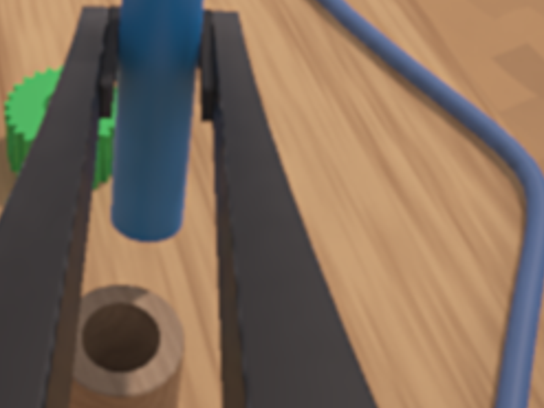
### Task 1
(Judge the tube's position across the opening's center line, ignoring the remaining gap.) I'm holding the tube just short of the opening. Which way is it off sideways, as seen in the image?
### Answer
Right.
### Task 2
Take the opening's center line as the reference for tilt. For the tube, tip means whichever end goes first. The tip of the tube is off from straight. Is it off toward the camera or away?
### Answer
toward
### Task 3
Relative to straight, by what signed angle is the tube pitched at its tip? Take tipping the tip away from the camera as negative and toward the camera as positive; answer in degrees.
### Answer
+9.5°
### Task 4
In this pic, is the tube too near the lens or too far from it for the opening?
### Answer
Too far
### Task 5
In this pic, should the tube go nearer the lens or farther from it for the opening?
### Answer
Nearer
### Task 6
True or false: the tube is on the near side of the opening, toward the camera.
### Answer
False
